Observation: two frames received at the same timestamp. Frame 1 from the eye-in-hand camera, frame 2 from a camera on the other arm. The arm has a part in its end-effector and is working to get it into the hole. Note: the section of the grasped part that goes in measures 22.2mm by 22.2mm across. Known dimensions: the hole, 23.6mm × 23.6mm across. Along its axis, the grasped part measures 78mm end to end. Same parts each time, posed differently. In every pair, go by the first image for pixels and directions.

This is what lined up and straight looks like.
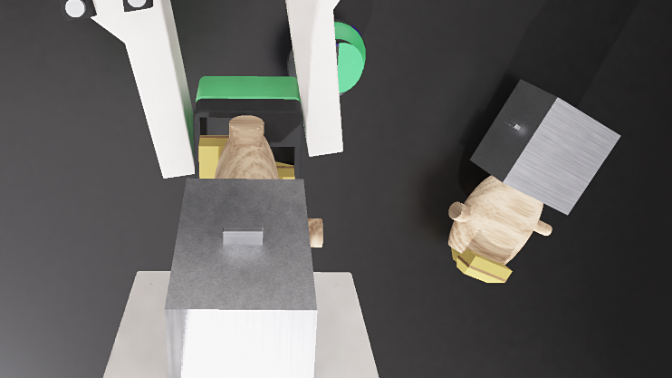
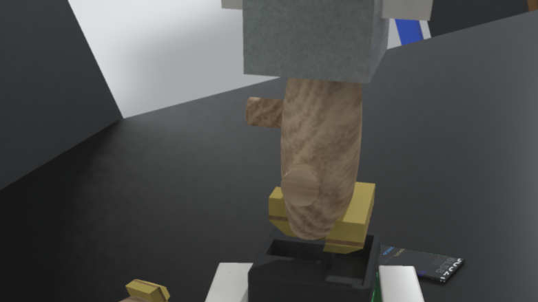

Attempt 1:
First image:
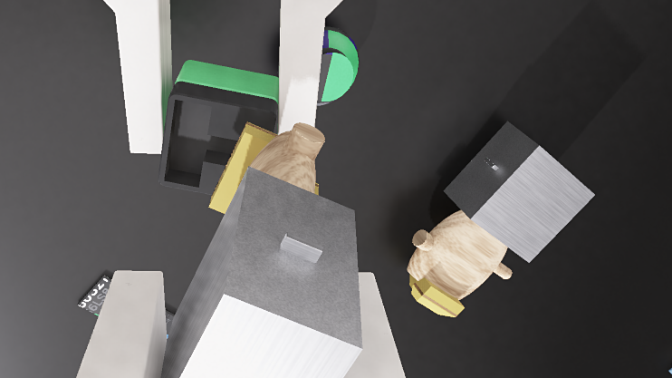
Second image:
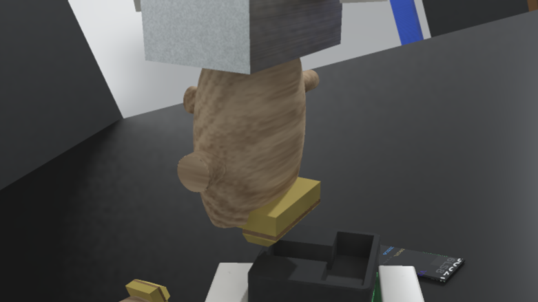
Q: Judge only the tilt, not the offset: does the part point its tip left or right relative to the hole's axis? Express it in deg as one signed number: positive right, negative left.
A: 0.0
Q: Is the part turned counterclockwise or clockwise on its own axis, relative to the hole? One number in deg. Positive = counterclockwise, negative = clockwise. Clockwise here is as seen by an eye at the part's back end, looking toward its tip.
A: -13.5
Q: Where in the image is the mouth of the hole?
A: (215, 150)
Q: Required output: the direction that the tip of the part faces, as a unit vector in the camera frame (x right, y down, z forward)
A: [0.08, -0.46, 0.88]

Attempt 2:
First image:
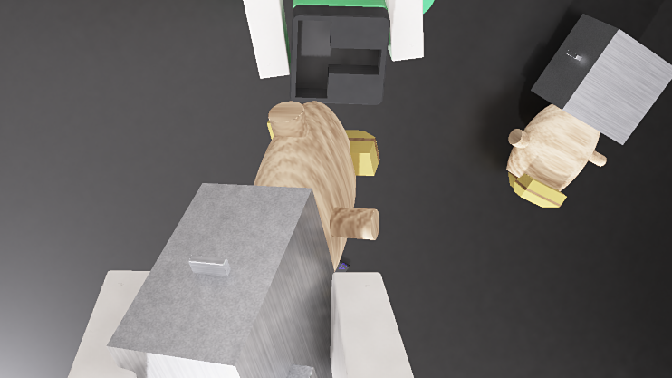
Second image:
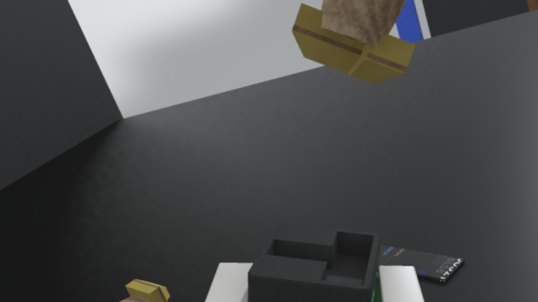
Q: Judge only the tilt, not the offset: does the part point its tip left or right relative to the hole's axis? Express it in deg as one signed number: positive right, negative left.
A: +17.6
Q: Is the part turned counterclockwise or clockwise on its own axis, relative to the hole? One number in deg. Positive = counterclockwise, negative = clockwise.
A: +13.1
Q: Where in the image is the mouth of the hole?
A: (338, 61)
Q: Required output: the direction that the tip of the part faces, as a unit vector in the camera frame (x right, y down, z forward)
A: [0.34, -0.63, 0.70]

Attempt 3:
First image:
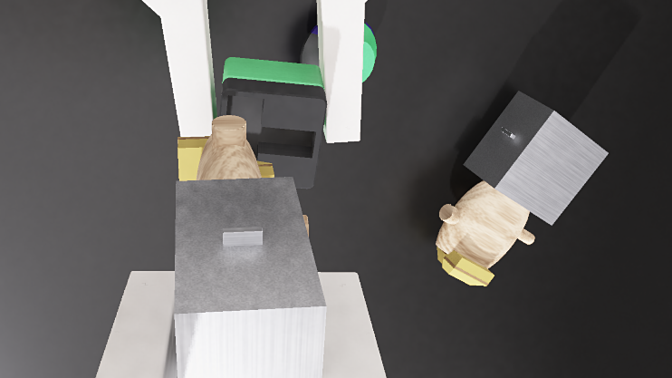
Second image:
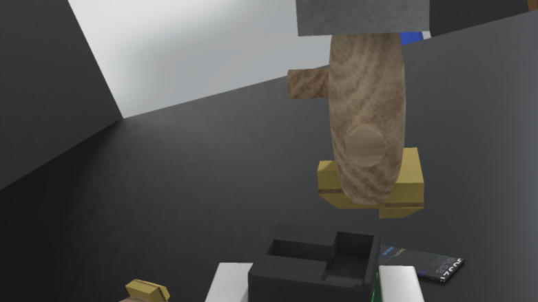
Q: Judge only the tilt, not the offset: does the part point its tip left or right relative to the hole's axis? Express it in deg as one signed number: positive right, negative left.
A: -5.2
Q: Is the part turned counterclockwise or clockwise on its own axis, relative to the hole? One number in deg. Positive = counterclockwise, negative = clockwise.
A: +5.3
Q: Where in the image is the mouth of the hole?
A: (269, 141)
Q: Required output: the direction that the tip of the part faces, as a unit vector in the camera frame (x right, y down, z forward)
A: [-0.09, -0.46, 0.88]

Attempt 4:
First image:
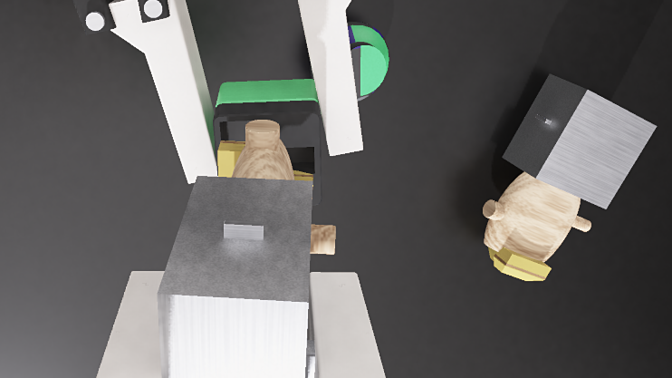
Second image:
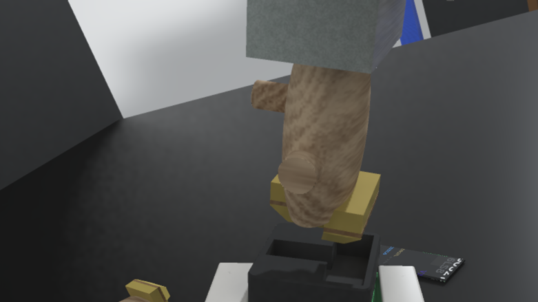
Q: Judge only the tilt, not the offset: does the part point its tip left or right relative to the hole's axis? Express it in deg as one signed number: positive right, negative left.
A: +2.6
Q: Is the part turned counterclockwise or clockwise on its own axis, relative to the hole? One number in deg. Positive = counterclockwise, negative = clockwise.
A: -3.8
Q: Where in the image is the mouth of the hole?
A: (268, 161)
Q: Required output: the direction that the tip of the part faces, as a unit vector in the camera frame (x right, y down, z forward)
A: [0.08, -0.42, 0.90]

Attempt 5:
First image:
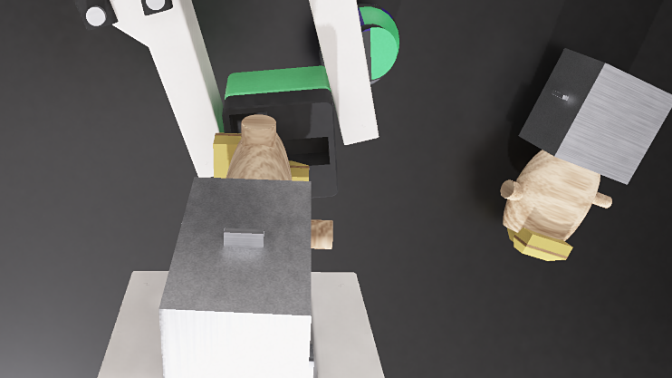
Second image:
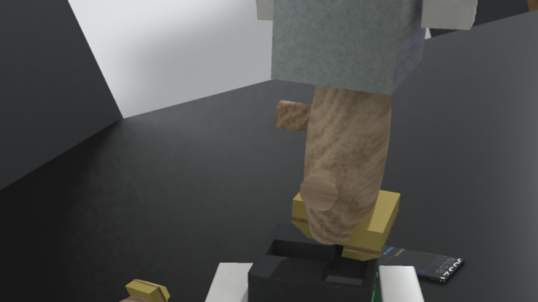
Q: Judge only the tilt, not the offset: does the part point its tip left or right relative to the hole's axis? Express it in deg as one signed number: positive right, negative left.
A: +2.0
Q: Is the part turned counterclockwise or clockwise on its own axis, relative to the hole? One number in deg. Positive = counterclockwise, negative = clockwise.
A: -6.1
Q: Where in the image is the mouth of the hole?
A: (281, 154)
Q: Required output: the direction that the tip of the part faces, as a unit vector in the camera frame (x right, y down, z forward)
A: [0.06, -0.47, 0.88]
